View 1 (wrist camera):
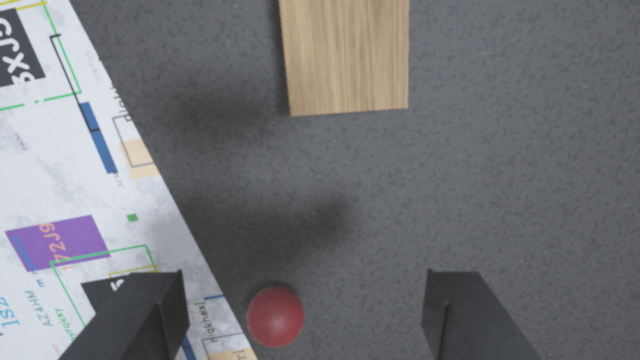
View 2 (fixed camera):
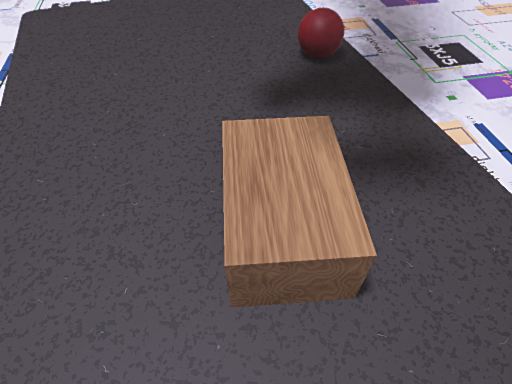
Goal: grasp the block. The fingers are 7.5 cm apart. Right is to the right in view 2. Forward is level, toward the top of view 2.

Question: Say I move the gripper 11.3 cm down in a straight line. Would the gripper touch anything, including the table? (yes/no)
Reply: no
